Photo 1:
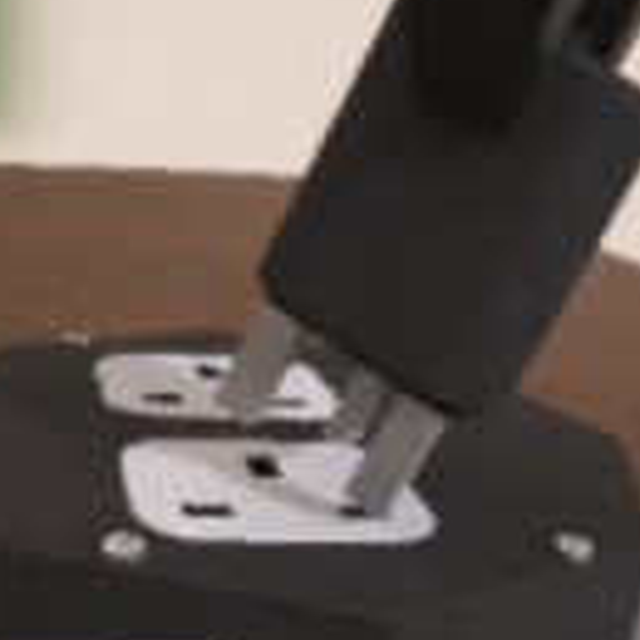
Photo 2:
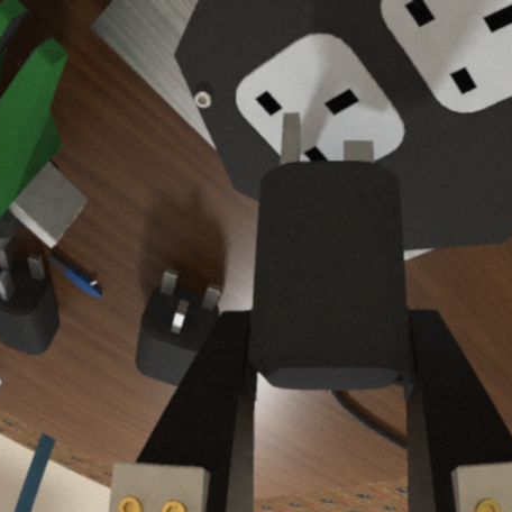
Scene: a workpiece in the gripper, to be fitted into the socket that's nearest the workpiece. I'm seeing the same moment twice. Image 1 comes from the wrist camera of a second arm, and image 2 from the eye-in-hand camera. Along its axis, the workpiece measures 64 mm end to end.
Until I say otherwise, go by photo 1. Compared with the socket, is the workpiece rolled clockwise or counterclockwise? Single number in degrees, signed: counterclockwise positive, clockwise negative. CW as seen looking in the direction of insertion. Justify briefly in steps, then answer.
Across its tip, its midline runs from (244, 391) to (404, 502)
Matched to the socket, that would run from (235, 410) to (404, 479)
So it's rolled about 37° clockwise
=> -37

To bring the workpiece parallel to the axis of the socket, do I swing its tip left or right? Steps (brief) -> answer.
Tip at (323, 445)
30 mm back along its center line: (427, 262)
If it were straight, that would be at (346, 235)
The difference has a component of 83.3 px right
At about 7.37 px/mm, that's 83.3 / 7.37 = 11.3 mm
Its tail end leans asin(11.3 / 30) = 22° that way, so its tip points left
=> right

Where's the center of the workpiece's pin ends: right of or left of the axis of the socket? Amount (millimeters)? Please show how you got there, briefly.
Tip at (323, 445), socket at (272, 485)
Gap along the axis ≈ 6.2 mm
Pushed straight in, it lands at (317, 486)
Its miss has a component of 44.9 px right
Scale that way ≈ 6.97 px/mm
Offset = 44.9 / 6.97 = 6.4 mm
=> right, 6.4 mm

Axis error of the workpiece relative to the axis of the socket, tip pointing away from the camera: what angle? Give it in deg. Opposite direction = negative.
2
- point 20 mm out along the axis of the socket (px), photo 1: (287, 349)
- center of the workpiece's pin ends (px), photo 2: (330, 143)
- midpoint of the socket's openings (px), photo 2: (319, 115)
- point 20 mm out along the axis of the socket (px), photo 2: (309, 153)
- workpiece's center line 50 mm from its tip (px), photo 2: (330, 320)
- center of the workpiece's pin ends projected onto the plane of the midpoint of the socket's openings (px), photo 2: (333, 132)

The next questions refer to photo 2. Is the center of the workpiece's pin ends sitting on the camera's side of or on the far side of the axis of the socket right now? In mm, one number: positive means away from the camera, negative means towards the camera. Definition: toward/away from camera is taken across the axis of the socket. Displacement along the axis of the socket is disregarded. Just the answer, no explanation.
4.6
